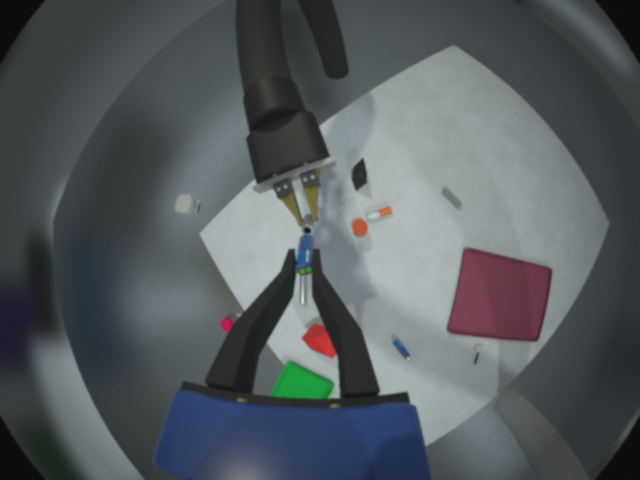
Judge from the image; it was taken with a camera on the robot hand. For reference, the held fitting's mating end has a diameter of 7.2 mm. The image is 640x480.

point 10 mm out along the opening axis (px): (307, 235)
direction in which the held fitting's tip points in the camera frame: [0.00, -0.48, 0.88]
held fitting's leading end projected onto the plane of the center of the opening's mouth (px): (307, 230)
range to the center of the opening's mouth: 21.6 cm
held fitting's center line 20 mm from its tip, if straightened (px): (305, 248)
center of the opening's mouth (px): (307, 230)

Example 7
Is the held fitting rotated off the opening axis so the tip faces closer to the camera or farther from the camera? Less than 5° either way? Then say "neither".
neither
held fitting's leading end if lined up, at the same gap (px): (306, 236)

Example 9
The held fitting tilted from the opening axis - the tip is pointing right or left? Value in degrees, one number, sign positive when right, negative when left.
0
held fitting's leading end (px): (307, 236)
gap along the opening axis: 13 mm
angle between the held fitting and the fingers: 0°
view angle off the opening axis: 27°
